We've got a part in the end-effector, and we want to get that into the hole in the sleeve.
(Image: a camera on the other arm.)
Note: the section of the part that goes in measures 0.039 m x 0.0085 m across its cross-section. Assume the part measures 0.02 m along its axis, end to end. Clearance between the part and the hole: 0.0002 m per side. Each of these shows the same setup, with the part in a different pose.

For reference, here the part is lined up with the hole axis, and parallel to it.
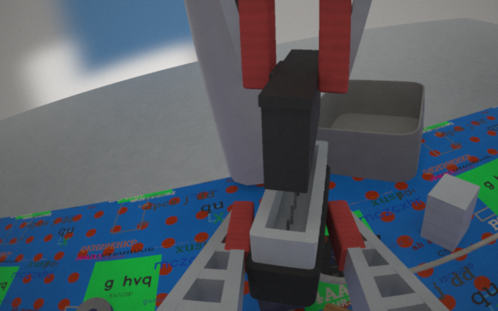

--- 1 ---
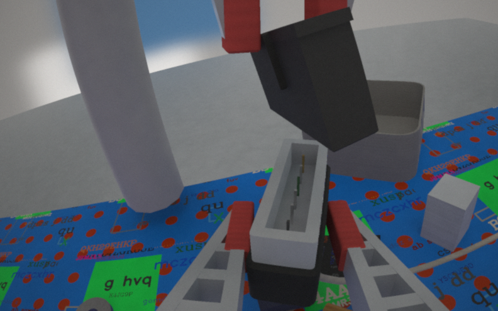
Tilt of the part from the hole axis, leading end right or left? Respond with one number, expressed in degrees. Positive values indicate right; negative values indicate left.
+18
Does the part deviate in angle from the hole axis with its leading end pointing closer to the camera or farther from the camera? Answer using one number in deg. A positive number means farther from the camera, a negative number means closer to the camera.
-5
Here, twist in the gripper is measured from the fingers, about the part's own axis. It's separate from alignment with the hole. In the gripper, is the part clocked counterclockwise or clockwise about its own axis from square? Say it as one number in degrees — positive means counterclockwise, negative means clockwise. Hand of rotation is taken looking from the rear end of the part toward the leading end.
0
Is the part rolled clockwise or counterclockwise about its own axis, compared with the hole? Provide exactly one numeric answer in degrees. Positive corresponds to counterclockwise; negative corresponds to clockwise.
+28
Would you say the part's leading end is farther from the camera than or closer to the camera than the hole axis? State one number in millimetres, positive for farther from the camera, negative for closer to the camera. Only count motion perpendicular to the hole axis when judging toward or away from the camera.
-7.6
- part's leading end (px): [311, 118]
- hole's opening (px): [297, 178]
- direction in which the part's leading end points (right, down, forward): [0.33, 0.90, 0.28]
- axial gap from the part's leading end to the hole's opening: 21.0 mm

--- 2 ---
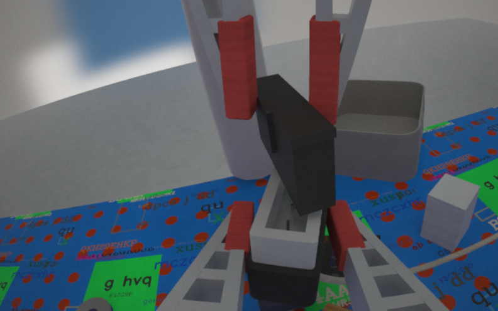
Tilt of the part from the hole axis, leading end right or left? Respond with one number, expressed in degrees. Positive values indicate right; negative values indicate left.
+6
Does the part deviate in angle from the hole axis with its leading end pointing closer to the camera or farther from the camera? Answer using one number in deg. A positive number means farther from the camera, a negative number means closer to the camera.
+2
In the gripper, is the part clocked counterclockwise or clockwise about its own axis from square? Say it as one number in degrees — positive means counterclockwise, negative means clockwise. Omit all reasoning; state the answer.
+26
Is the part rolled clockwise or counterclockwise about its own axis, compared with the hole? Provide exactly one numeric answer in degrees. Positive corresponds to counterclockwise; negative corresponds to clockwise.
+26
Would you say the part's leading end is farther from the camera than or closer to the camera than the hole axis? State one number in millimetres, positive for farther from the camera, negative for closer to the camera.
+2.5
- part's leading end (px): [291, 166]
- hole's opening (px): [297, 178]
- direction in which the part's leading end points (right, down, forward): [0.15, 0.89, 0.43]
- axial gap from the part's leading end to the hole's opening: 2.2 mm
